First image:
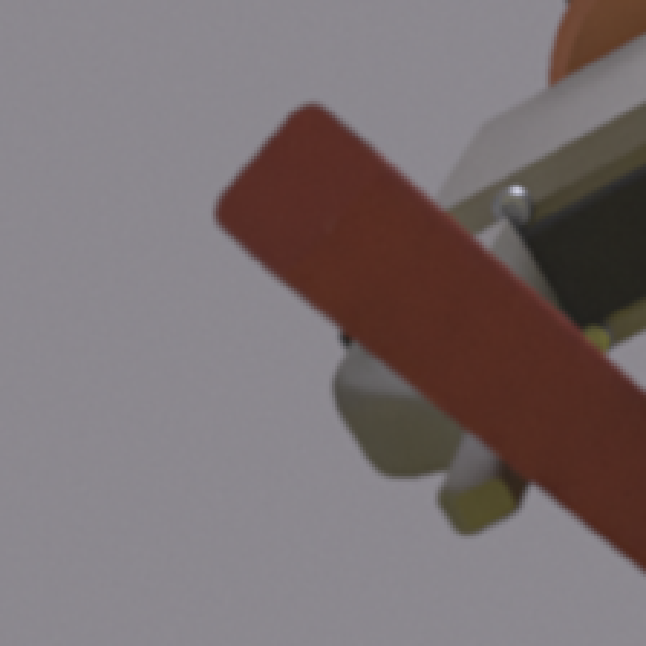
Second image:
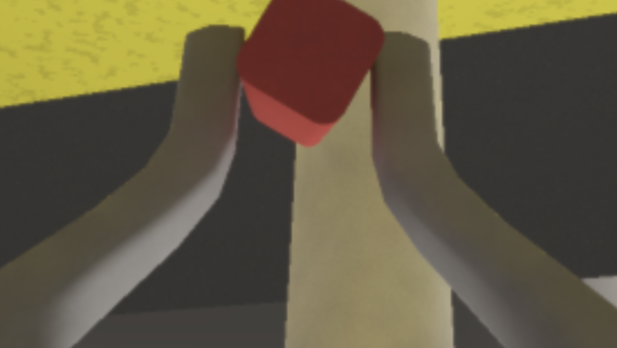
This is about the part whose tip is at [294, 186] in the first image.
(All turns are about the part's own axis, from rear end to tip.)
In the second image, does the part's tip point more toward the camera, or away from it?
Away
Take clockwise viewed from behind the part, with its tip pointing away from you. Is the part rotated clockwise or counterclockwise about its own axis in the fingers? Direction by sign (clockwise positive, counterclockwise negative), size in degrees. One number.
28
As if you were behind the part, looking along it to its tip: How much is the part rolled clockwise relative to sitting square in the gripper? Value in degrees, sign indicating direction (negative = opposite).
28
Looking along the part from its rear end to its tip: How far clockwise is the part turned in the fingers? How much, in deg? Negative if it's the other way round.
28
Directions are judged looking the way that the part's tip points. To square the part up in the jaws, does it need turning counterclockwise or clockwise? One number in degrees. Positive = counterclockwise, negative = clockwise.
28
